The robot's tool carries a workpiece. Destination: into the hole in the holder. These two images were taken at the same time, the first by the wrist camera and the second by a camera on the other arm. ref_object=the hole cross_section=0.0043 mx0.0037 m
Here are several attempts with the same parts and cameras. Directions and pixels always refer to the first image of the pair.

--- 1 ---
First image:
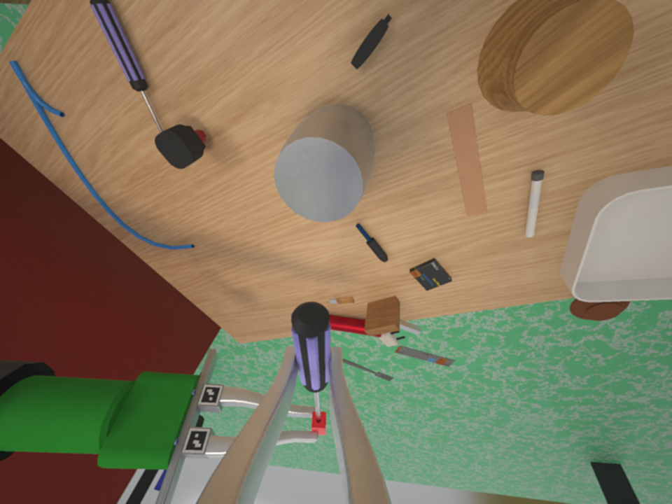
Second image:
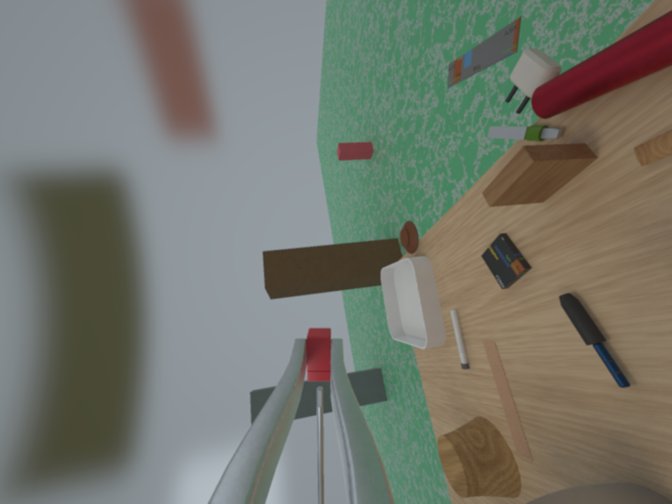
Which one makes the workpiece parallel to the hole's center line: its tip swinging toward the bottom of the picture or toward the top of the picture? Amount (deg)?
0°
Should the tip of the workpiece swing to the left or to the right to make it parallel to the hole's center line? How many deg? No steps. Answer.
0°
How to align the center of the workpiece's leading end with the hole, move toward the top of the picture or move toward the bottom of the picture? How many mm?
0.1 mm down
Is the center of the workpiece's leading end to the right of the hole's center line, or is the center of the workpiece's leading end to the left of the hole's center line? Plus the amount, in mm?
0.1 mm right
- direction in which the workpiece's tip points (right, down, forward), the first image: [-0.02, 0.70, 0.71]
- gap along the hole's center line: 7.7 mm

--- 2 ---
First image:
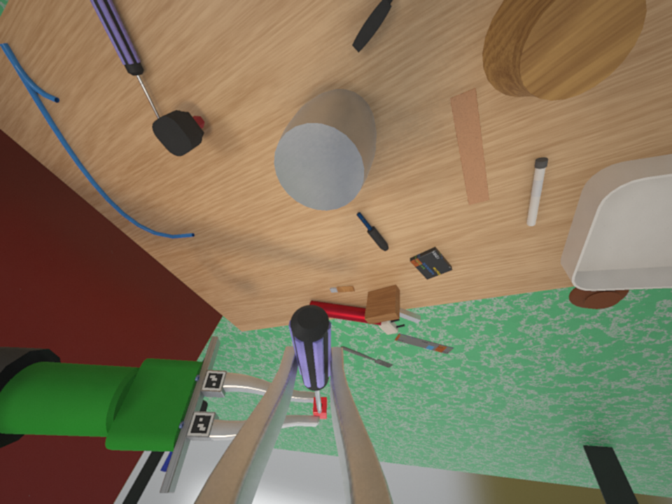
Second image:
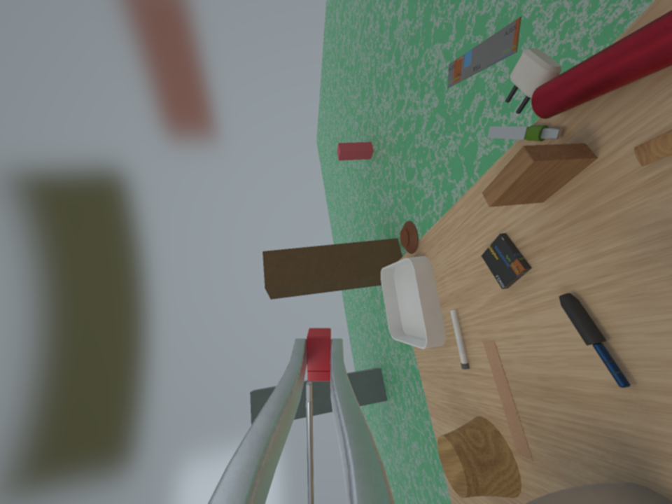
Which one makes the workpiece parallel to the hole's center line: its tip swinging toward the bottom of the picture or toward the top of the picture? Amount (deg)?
0°
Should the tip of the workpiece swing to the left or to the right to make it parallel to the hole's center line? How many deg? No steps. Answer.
0°
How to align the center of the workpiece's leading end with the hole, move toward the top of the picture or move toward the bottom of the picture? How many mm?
5.7 mm up
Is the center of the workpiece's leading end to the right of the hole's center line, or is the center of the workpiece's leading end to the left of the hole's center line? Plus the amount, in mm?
0.0 mm
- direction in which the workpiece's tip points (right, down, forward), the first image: [-0.02, 0.67, 0.74]
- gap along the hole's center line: 4.8 mm

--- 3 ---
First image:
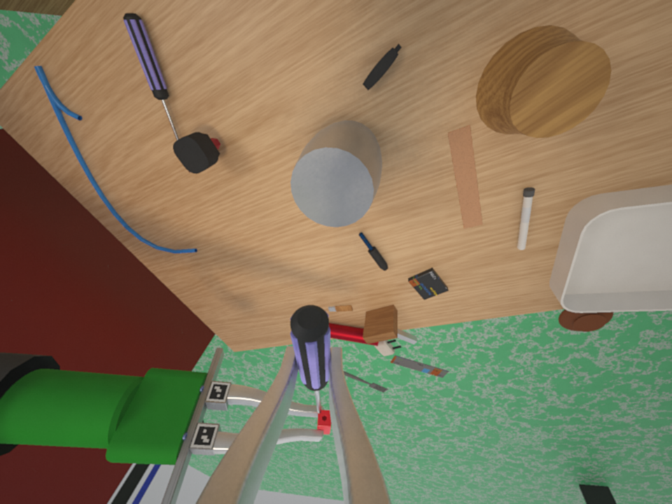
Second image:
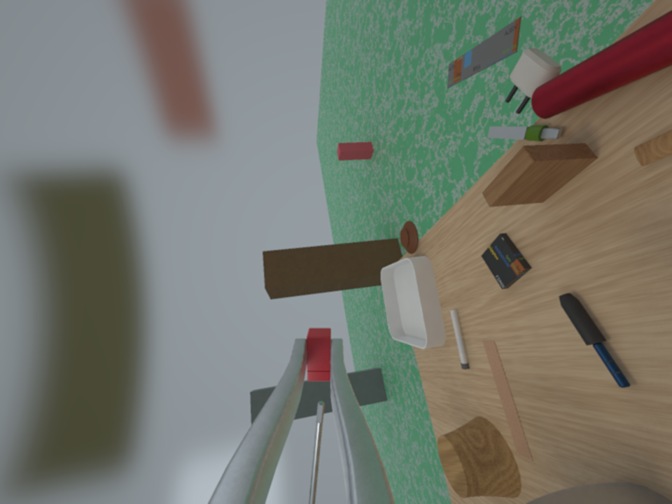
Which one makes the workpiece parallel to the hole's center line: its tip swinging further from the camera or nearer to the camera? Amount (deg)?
6° nearer
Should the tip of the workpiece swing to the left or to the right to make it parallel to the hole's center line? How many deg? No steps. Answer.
2° left
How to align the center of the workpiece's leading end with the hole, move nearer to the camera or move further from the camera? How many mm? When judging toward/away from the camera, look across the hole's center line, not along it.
0.8 mm nearer
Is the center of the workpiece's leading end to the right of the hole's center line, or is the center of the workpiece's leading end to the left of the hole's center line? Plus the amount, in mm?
4.7 mm left
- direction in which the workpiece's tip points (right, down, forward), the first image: [-0.02, 0.67, 0.74]
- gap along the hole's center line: 12.7 mm

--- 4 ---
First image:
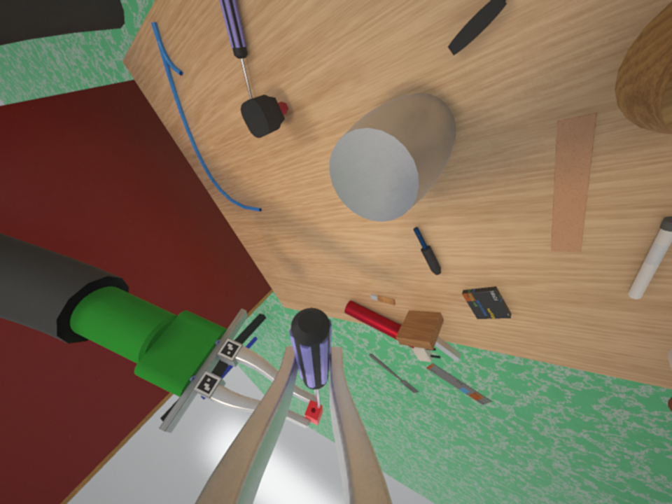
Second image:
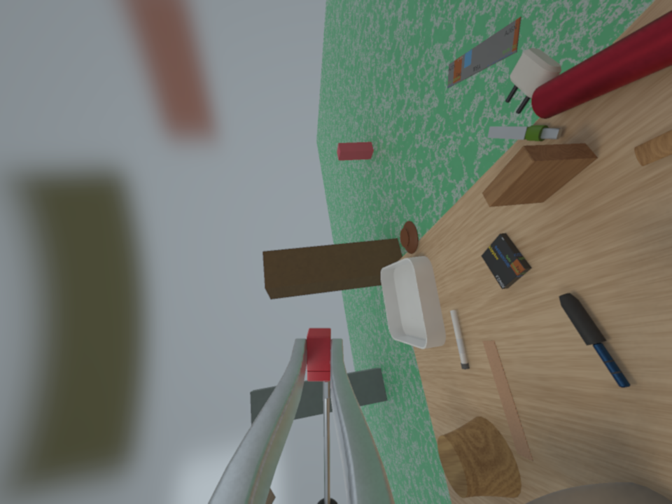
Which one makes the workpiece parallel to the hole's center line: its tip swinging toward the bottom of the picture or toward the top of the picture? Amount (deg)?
0°
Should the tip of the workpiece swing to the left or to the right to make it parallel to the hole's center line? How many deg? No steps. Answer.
1° right
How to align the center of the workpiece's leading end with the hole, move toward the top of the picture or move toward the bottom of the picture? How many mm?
1.9 mm down
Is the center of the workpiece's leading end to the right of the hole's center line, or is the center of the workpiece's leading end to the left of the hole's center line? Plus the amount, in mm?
4.4 mm right
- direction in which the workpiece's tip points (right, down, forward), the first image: [-0.03, 0.65, 0.76]
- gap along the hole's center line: 5.1 mm

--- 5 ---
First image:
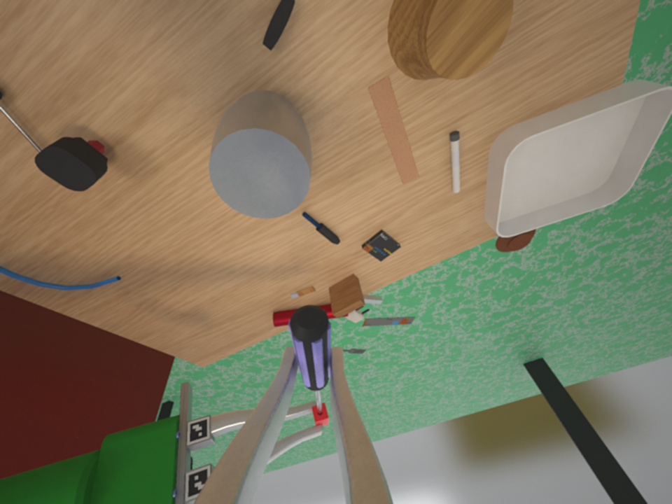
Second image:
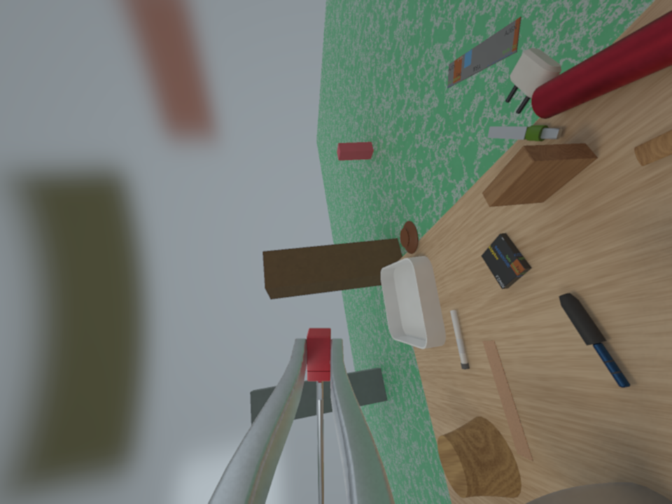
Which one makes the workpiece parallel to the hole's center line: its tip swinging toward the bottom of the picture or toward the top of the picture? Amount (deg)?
0°
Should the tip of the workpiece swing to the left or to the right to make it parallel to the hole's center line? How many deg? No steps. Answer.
0°
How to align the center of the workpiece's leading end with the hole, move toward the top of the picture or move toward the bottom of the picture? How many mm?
0.1 mm down
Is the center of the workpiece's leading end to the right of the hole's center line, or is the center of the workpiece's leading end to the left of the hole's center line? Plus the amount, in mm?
0.1 mm right
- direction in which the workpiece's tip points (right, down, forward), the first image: [-0.02, 0.67, 0.74]
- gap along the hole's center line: 3.4 mm
